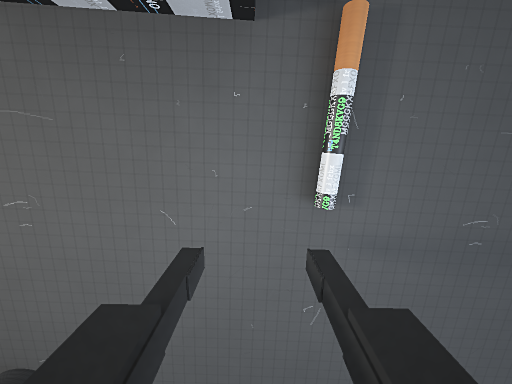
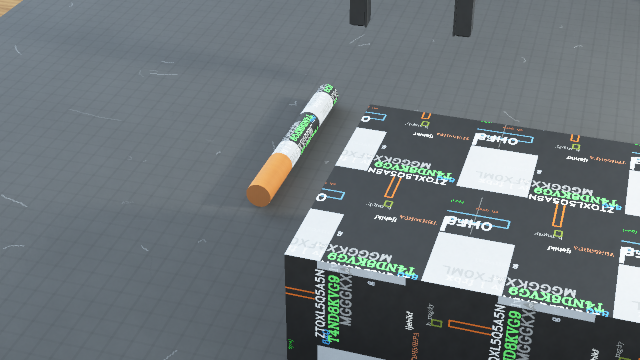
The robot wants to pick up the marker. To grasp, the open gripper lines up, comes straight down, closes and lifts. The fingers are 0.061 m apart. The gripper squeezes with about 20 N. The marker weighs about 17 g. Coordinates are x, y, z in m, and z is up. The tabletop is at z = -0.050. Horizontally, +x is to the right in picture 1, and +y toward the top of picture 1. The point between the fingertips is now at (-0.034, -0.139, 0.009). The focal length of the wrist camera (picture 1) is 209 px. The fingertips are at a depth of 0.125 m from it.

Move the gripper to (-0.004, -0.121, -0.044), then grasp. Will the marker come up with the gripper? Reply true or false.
false
